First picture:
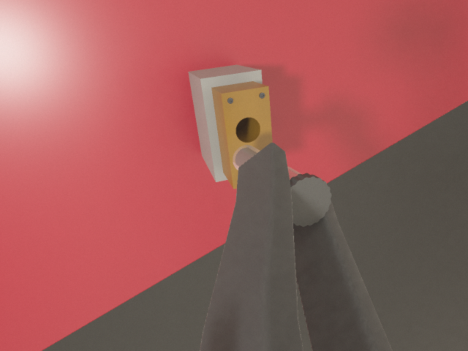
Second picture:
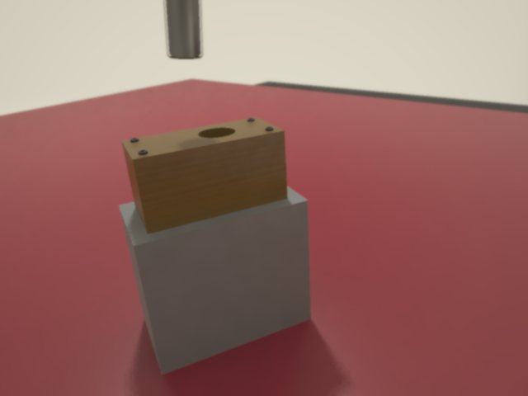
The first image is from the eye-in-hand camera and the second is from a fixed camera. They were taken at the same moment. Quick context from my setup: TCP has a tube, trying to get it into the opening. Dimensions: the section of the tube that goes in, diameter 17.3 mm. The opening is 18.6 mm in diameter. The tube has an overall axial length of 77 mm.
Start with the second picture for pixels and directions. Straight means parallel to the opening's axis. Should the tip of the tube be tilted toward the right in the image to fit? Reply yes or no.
yes
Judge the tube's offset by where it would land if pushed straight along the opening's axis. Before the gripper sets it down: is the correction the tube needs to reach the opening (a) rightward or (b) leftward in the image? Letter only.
a
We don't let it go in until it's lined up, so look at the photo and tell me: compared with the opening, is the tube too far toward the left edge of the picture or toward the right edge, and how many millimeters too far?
Toward the left edge, 10.5 mm
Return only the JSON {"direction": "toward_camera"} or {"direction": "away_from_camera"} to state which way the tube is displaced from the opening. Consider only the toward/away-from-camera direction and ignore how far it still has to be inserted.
{"direction": "away_from_camera"}
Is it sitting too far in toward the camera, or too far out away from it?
Too far out away from it
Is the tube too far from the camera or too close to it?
Too far from the camera, by 10.7 mm.
